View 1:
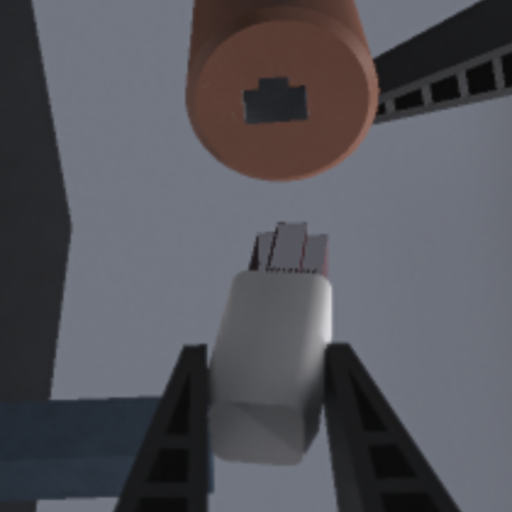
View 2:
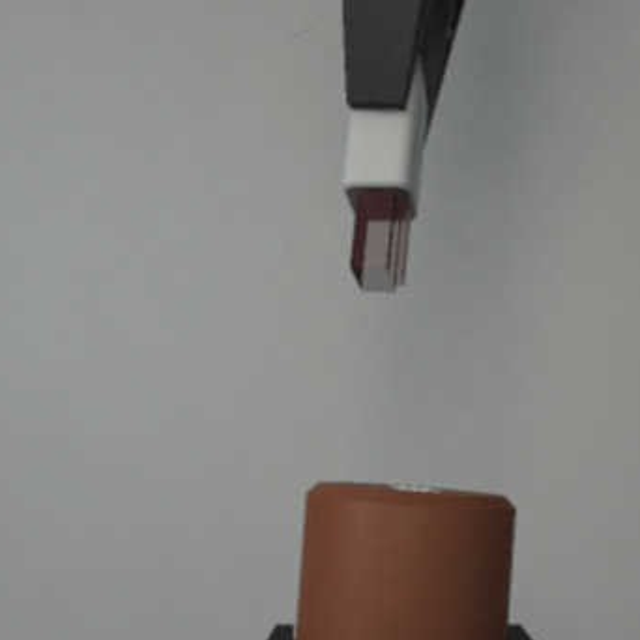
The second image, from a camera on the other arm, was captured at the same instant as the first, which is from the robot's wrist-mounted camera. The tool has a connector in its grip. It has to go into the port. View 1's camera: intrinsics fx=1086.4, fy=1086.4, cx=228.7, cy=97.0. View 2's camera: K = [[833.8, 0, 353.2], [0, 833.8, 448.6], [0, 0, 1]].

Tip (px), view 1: (293, 250)
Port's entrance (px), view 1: (275, 105)
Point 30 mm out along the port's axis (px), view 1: (281, 181)
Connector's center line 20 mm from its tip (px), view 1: (278, 324)
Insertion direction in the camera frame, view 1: [0.00, -0.42, 0.91]
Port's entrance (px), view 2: (408, 488)
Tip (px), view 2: (373, 281)
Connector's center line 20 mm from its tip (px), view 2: (383, 179)
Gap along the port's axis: 37.3 mm
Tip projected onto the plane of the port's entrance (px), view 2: (358, 484)
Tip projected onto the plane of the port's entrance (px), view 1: (283, 146)

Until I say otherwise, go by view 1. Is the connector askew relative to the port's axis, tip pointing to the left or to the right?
Right

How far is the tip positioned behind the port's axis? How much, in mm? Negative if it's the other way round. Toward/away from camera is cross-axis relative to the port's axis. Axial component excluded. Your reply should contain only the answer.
9.1

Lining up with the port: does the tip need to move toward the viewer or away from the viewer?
Toward

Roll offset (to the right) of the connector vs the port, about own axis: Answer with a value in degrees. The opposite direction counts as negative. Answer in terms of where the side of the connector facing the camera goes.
2
